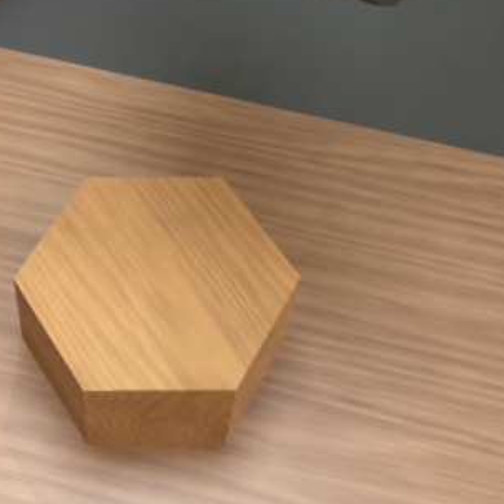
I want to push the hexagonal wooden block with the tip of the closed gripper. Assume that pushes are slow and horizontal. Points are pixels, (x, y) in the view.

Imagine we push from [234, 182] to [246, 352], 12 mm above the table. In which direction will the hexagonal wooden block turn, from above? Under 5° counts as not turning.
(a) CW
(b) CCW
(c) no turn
a
